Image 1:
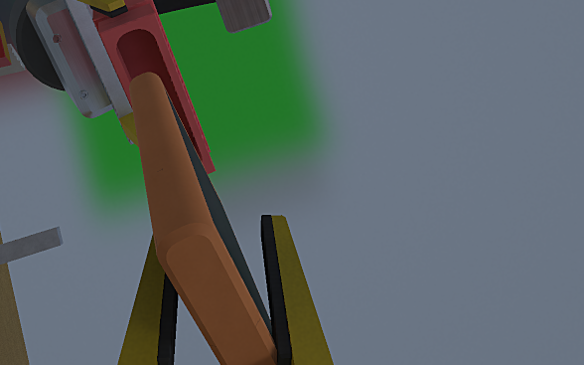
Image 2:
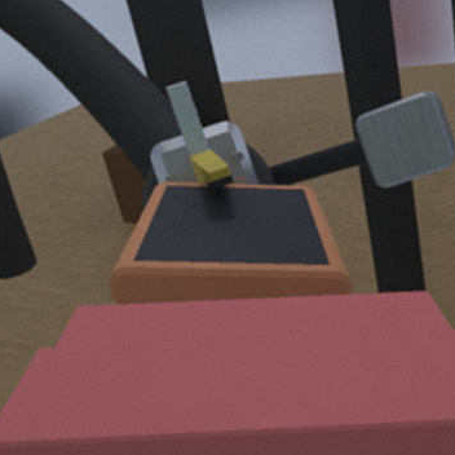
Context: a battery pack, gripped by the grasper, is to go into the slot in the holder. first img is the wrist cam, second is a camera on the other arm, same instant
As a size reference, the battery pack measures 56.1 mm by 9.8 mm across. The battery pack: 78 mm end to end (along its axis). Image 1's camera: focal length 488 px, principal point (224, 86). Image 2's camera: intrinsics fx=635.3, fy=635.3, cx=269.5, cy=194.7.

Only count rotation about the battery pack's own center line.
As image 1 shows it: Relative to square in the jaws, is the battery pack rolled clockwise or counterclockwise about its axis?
counterclockwise

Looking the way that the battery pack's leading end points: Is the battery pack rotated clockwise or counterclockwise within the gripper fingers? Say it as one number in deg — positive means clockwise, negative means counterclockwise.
-21
